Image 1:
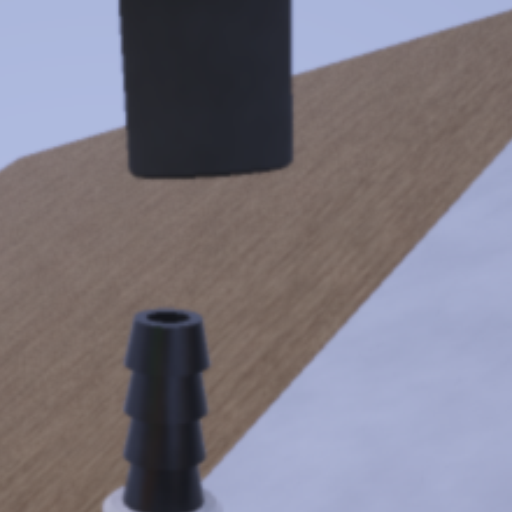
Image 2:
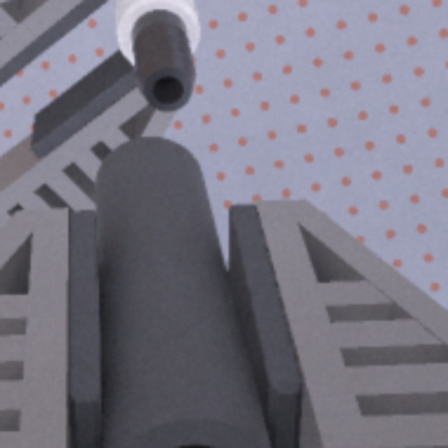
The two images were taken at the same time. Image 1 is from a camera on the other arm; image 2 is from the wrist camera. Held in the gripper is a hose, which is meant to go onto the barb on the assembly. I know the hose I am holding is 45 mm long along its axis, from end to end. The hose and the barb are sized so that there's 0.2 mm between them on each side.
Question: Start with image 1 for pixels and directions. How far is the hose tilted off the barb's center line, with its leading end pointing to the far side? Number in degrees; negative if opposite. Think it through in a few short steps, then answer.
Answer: If it were straight, the hose would be seen about 82° from end-on
It's seen about 85° from end-on
Its back end leans 85 - 82 = 3° to the far side, so its leading end points to the near side
=> -3

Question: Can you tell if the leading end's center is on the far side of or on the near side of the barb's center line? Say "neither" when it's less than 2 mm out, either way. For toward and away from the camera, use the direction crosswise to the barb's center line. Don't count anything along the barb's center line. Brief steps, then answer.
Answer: Image 1: leading end at (210, 170), barb at (168, 317)
Image 2: leading end at (149, 186), barb at (168, 90)
Let g be the gap along the axis, d the offset away from image 1's camera, and s the offset to the right in image 1
s ≈ 2.6 mm
In image 1 it looks 9.4 mm out along the axis: 0.97 g + 0.26 d = 9.4
In image 2 it looks -3.3 mm across the axis (right is positive): 0.89 d + 0.45 s = -3.3
Solving: g = 11.0 mm, d = -5.0 mm
=> Near side

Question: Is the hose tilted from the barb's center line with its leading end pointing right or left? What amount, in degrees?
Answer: Right, 5°
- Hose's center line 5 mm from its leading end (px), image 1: (207, 87)
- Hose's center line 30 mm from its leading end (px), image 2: (173, 355)
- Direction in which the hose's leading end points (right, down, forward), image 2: [-0.03, -0.38, 0.93]
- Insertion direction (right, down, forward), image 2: [-0.03, -0.47, 0.88]
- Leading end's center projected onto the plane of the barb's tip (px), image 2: (143, 133)
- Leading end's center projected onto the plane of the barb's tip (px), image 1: (203, 336)

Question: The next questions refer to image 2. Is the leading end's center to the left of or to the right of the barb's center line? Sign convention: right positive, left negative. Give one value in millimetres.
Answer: -3.1

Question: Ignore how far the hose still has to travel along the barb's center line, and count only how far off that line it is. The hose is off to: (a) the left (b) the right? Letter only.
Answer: a
